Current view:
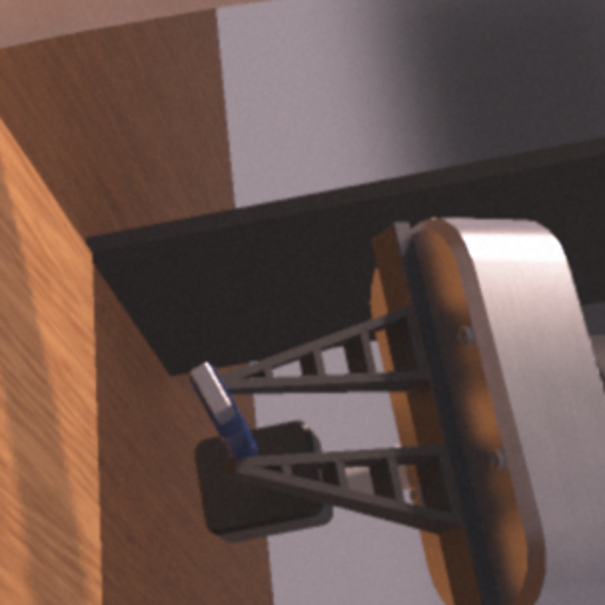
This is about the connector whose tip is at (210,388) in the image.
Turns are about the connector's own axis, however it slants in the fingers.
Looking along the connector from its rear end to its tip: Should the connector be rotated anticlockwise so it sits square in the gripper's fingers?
yes

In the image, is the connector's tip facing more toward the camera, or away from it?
toward
